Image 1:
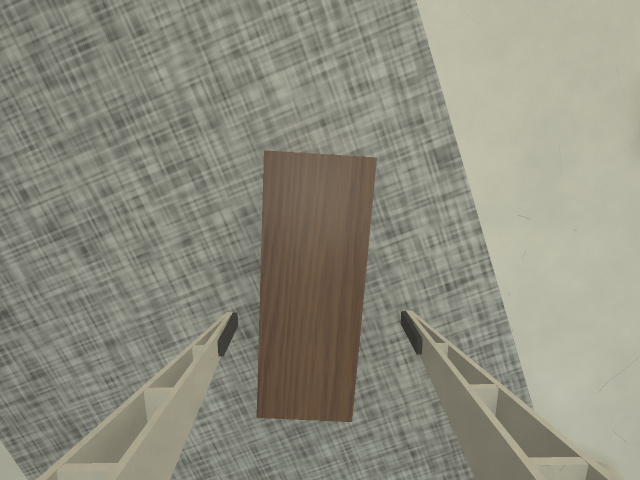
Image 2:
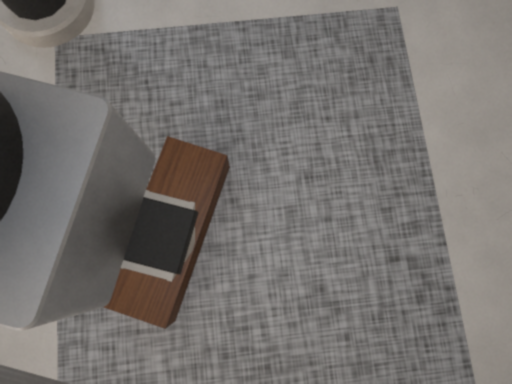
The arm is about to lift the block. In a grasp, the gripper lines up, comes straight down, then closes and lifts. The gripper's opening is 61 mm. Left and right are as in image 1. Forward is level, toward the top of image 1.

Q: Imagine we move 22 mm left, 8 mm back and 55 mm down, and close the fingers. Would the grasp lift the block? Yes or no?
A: No
